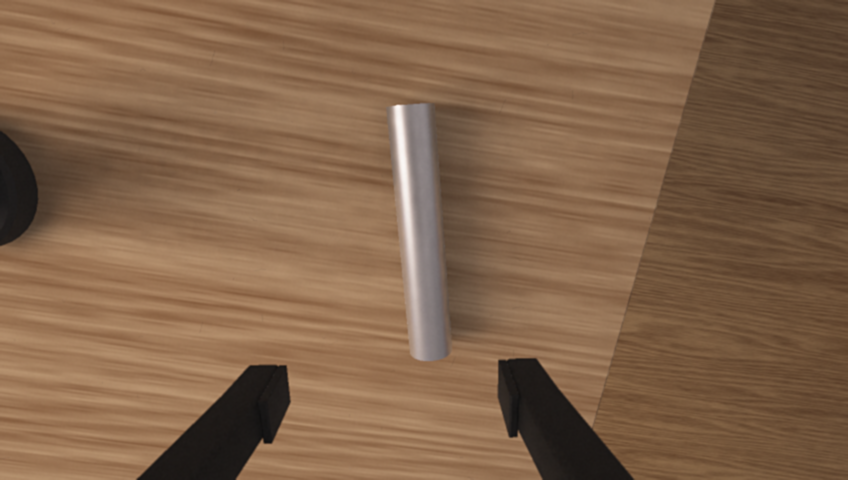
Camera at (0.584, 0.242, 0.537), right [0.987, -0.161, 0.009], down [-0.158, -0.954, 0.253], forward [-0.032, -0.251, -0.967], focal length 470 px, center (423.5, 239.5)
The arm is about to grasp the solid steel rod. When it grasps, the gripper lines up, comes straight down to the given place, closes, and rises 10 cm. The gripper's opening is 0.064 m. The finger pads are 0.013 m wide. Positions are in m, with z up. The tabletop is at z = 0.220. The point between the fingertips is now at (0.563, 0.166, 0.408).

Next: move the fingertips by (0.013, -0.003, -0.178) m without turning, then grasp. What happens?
It's held firmly, and lifts cleanly.

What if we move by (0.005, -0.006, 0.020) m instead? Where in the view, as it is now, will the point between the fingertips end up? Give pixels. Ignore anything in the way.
(412, 438)

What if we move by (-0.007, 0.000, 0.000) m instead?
(370, 384)
